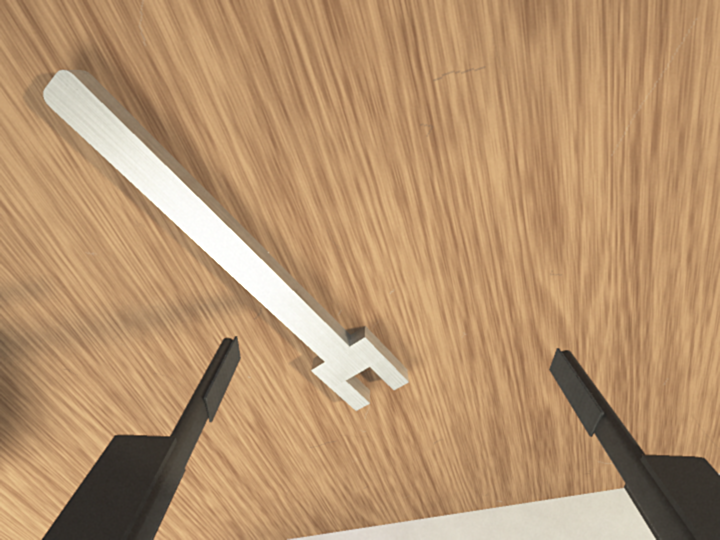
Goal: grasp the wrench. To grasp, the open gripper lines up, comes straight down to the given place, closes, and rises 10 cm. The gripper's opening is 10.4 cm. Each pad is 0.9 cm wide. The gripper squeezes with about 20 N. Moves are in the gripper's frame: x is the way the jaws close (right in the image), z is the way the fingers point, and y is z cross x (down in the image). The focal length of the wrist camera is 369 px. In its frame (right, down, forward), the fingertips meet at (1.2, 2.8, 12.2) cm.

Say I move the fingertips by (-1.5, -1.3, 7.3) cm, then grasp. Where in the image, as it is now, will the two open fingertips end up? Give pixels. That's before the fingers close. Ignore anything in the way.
(250, 228) and (462, 236)

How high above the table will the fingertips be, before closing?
0.4 cm

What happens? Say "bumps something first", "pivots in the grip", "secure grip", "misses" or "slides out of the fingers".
bumps something first

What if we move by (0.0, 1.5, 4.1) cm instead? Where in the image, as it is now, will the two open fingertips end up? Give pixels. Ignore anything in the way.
(271, 313) and (503, 321)
